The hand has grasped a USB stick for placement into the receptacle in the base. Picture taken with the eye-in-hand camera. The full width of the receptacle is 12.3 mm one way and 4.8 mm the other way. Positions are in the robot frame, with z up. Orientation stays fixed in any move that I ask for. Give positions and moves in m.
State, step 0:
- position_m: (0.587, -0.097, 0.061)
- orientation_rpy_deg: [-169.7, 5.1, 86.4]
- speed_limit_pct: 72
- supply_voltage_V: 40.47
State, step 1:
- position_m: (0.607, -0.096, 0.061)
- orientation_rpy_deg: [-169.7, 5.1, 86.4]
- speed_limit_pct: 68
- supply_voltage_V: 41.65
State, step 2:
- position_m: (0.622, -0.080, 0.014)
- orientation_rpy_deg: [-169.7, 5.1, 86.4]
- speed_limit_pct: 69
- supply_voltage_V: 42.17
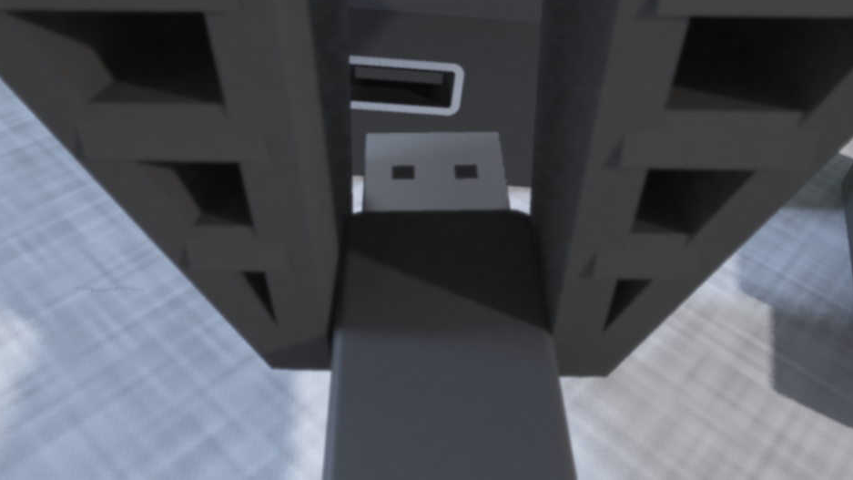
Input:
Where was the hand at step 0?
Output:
(0.587, -0.097, 0.061)
